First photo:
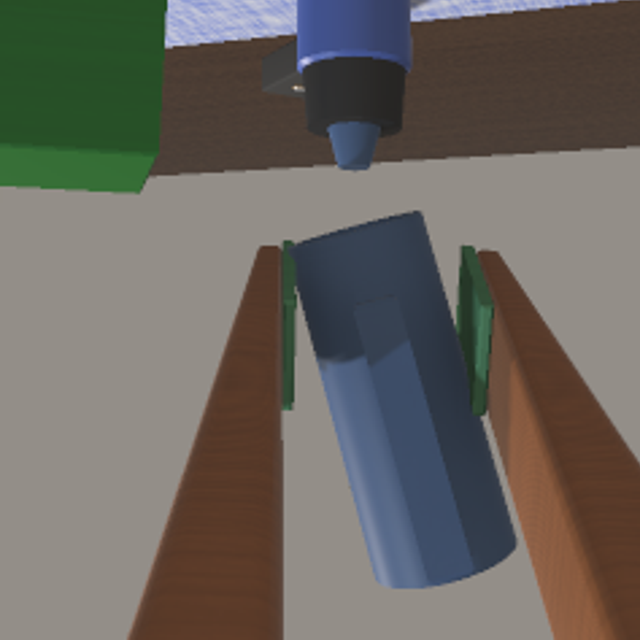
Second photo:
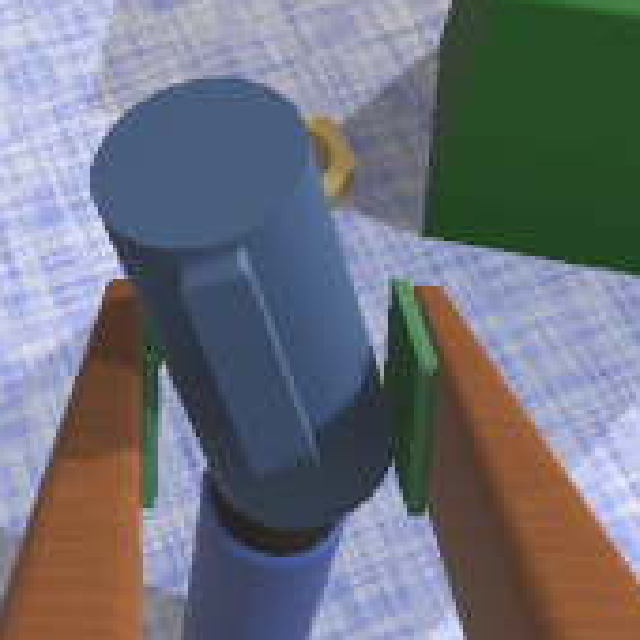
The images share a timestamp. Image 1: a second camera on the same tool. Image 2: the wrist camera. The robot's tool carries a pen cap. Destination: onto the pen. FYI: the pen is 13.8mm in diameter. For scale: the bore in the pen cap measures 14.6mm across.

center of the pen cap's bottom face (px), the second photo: [302, 443]
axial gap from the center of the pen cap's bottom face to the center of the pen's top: 8.5 mm
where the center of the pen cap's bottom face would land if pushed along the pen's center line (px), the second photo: [293, 478]
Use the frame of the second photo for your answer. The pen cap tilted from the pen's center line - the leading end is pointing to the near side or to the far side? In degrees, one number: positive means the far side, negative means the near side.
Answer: -6
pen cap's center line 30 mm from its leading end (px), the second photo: [226, 236]
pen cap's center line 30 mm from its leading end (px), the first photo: [422, 475]
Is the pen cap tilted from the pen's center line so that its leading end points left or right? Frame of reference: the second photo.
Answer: right
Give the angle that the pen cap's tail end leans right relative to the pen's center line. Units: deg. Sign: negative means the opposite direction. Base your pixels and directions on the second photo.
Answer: -19
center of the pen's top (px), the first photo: [354, 167]
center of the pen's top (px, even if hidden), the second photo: [287, 438]
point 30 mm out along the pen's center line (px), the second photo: [319, 294]
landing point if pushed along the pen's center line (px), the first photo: [353, 160]
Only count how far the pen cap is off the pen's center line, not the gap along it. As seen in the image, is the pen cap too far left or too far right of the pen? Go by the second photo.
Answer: Too far right
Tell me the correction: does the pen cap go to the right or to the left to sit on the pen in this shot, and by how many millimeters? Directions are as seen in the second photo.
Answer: To the left, 1.4 millimeters
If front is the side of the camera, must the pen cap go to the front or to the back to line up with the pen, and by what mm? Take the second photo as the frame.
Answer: To the back, 3.7 mm.
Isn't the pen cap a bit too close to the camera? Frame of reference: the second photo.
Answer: Yes
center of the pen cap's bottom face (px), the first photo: [353, 228]
